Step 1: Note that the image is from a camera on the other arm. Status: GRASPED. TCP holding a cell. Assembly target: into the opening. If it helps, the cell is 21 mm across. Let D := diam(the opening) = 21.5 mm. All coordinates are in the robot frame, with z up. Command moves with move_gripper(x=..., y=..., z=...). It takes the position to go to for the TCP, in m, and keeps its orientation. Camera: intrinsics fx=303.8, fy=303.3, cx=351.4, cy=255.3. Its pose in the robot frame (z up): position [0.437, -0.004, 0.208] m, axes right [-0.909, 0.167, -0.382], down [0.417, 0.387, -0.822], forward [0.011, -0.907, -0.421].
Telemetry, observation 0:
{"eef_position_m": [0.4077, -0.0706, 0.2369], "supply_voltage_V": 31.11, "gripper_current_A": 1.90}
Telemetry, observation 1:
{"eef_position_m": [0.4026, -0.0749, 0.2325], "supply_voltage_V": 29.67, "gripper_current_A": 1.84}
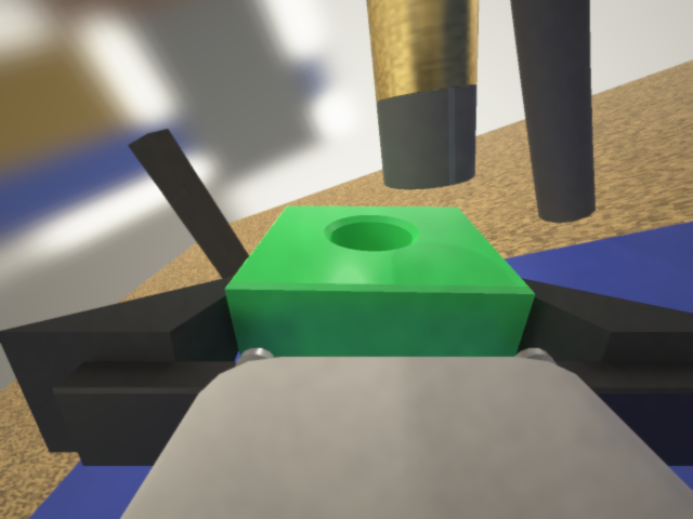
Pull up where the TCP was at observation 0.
[0.4077, -0.0706, 0.2369]

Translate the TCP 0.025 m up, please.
move_gripper(x=0.4026, y=-0.0749, z=0.2575)
